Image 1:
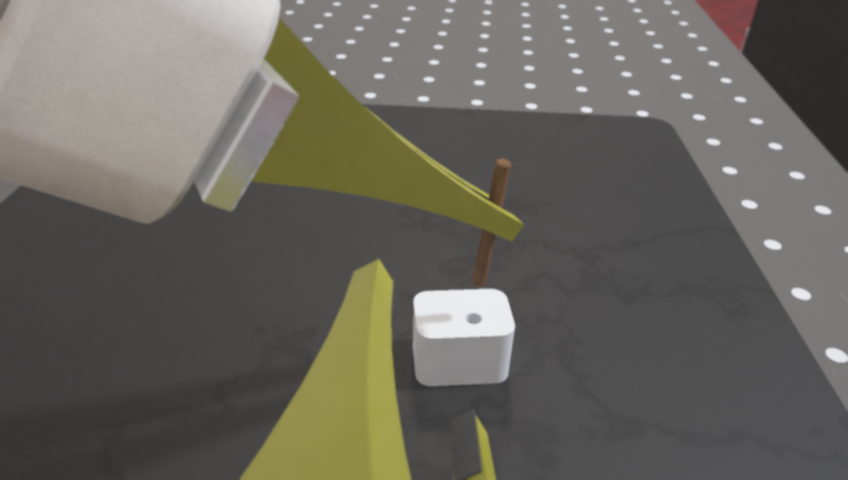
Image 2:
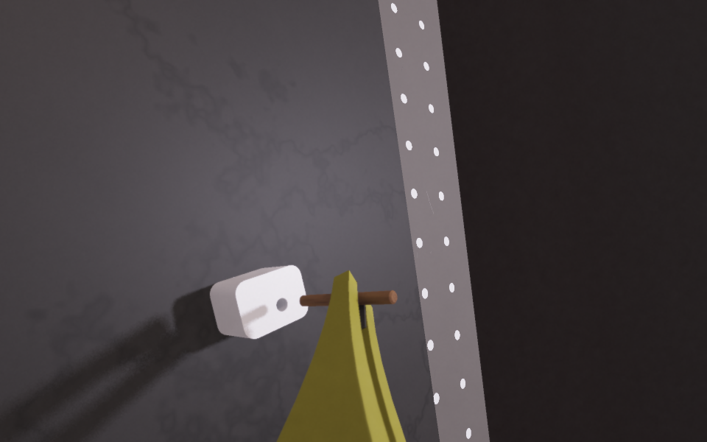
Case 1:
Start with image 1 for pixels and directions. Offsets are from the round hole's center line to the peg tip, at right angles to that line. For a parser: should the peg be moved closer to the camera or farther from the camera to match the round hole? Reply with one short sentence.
It should be moved closer to the camera.
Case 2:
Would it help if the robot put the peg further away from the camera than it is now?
No
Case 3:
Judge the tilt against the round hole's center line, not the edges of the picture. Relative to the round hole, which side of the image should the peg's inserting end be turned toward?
Right
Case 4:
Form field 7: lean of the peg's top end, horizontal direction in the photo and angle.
Right, 5°
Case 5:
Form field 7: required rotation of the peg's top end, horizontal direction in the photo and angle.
Left, 5°
